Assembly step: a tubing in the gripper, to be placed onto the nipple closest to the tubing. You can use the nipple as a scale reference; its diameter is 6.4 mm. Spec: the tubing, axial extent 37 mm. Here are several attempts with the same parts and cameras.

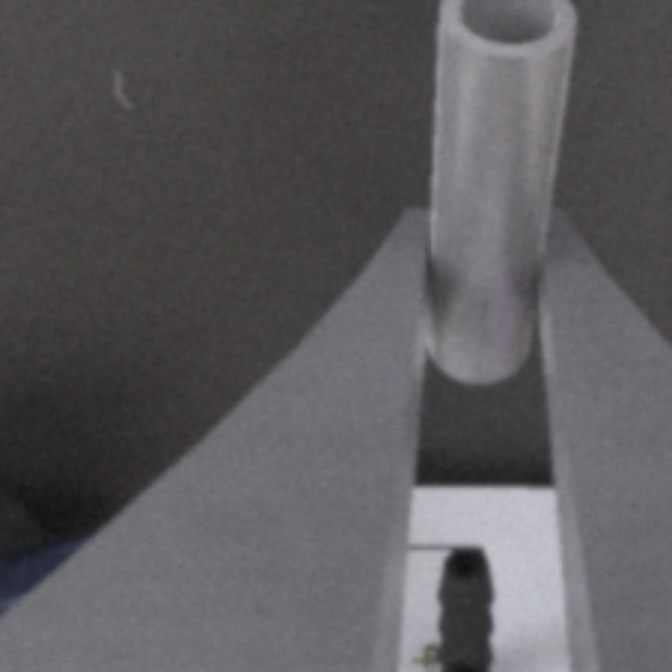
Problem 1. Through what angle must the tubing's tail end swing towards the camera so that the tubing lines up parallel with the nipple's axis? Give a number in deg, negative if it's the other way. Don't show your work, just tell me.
-18.2
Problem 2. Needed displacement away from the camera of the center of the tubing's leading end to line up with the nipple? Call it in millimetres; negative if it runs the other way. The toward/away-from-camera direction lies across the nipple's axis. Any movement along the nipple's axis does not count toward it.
3
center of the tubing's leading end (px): (478, 343)
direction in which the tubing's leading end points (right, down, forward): [-0.07, 0.71, 0.71]

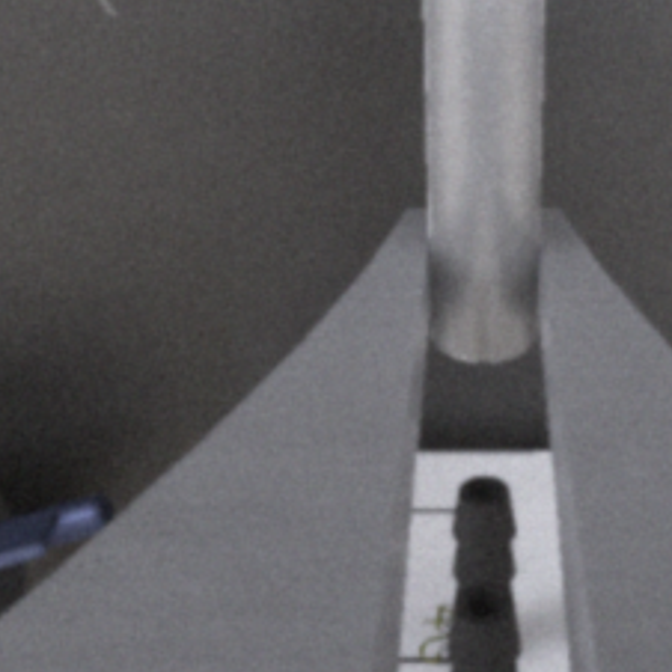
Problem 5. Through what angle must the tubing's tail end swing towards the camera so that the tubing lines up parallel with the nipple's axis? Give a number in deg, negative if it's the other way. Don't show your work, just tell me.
0.0
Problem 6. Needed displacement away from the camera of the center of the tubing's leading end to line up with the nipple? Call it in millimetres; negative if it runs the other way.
0
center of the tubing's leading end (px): (484, 336)
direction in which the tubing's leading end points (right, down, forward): [0.00, 0.93, 0.37]

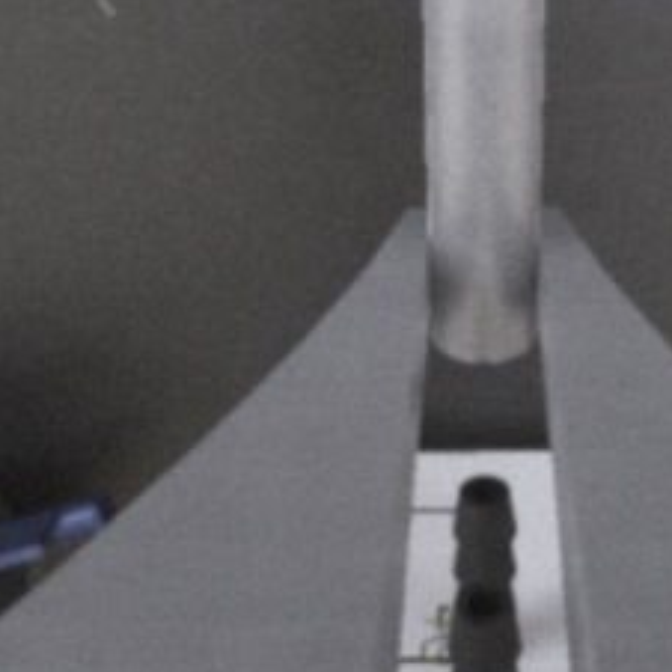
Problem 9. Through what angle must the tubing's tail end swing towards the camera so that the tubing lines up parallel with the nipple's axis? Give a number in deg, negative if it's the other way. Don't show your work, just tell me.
0.0
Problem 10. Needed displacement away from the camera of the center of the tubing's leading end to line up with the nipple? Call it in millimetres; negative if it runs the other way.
0
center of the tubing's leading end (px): (484, 336)
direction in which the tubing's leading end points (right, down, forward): [0.00, 0.93, 0.37]
